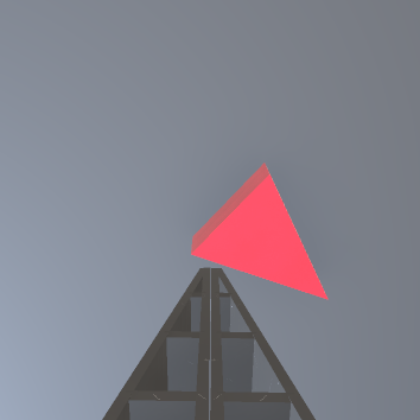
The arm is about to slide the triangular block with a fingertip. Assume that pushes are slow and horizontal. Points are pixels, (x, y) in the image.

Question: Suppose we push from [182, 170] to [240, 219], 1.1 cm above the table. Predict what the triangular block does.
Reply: It slides along with almost no turn.
